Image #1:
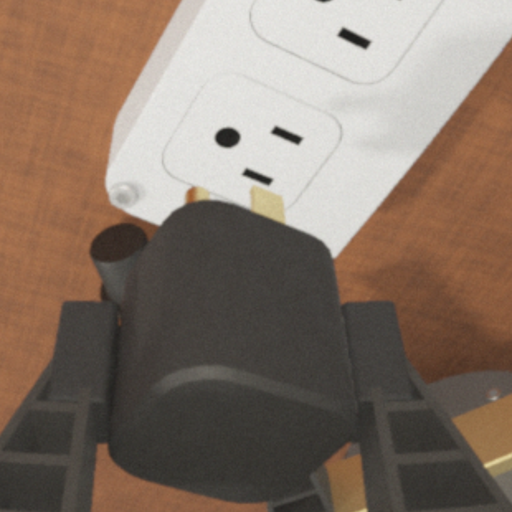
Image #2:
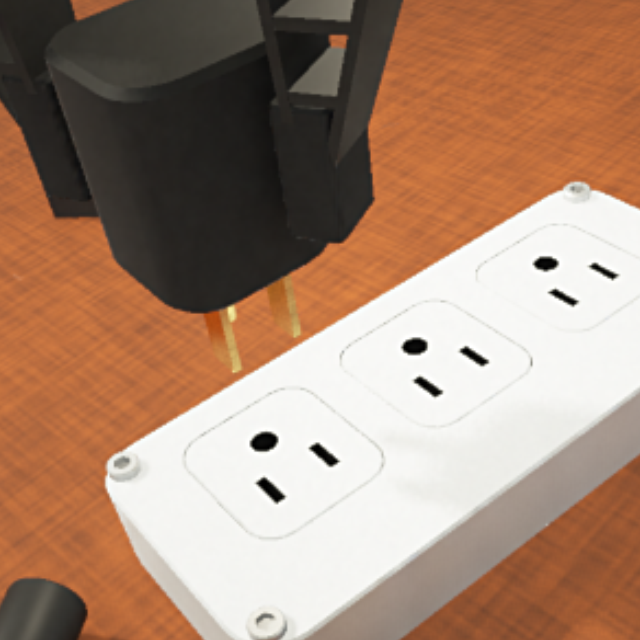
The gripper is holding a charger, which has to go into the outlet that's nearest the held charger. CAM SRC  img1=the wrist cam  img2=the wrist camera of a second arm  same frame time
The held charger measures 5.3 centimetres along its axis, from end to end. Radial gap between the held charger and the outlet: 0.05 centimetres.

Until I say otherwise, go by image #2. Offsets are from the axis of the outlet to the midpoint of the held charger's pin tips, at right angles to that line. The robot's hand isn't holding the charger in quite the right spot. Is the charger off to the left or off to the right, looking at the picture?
It's off to the left.
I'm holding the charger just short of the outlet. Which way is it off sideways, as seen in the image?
Left.
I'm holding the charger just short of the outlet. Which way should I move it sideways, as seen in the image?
Right.
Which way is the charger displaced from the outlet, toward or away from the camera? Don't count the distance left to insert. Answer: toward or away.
away
